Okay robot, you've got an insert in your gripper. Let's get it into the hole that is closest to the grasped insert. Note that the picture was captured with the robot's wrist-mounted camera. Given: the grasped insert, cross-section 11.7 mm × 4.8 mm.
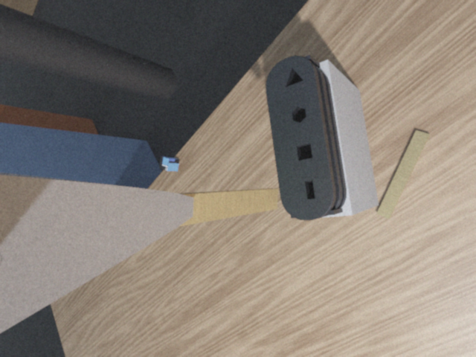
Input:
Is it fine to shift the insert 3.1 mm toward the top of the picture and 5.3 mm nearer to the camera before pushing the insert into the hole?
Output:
Not yet. Twist the insert 12 deg anticlockwise, as seen from its tail end. Then make that move, and push it straight in.

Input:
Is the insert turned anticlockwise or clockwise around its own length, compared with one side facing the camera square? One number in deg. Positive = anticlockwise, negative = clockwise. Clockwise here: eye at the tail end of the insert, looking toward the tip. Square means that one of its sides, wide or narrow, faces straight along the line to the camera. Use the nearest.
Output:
-11

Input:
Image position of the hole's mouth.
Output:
(309, 190)

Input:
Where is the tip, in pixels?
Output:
(274, 198)

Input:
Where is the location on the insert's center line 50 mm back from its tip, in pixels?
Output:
(219, 204)

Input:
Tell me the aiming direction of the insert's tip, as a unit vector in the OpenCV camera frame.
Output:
[0.58, 0.00, 0.81]

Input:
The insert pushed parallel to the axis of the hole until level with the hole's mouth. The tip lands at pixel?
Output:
(303, 195)

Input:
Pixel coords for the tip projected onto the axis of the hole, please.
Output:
(281, 192)

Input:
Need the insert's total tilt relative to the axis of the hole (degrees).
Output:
0 deg
